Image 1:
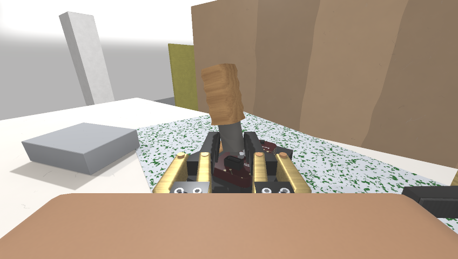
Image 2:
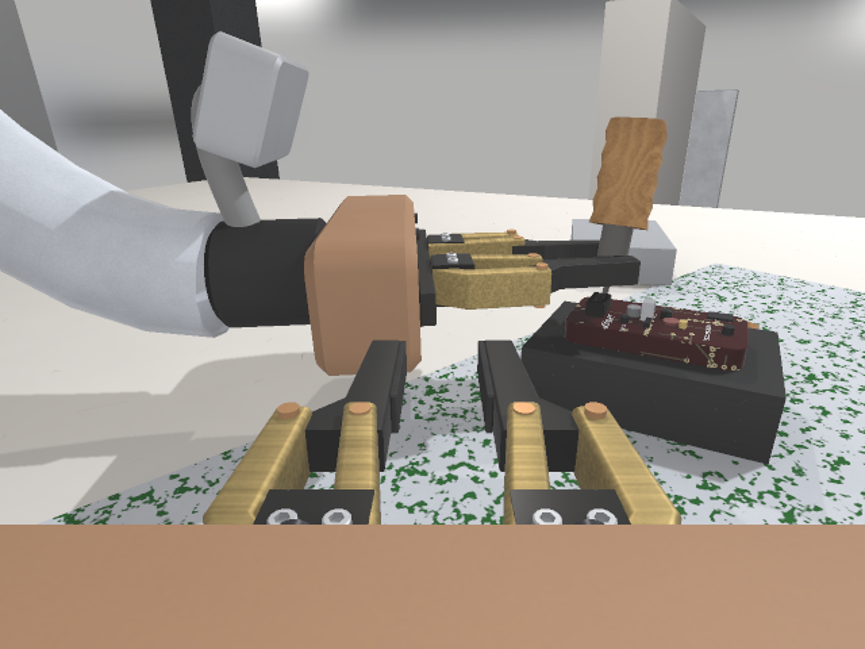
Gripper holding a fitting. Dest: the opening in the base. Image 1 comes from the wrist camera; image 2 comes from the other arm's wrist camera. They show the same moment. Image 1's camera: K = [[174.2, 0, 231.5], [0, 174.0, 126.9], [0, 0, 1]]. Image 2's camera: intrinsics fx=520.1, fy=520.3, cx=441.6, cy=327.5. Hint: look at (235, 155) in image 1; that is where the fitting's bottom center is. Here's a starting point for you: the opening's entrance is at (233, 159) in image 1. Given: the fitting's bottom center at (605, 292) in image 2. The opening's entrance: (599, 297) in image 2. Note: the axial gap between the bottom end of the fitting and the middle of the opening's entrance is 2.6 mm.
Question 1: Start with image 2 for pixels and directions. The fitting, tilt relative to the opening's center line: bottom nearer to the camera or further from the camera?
Nearer

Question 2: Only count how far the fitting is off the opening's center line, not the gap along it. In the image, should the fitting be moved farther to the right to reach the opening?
No

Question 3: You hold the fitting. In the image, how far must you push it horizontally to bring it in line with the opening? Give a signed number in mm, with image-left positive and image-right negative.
+2.5 mm

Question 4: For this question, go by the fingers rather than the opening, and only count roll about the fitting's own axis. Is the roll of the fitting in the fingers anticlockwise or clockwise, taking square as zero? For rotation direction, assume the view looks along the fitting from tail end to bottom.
Clockwise

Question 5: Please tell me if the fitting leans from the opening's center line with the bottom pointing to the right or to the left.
Left
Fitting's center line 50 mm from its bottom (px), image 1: (224, 98)
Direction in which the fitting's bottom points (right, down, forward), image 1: [0.18, 0.96, 0.20]
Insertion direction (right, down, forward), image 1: [0.00, 0.93, 0.36]
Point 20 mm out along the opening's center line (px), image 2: (603, 255)
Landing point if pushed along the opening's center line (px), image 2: (604, 298)
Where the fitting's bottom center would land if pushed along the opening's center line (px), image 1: (235, 157)

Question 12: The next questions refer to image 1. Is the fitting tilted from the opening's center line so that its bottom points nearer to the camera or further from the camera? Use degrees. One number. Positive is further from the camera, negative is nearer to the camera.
-9
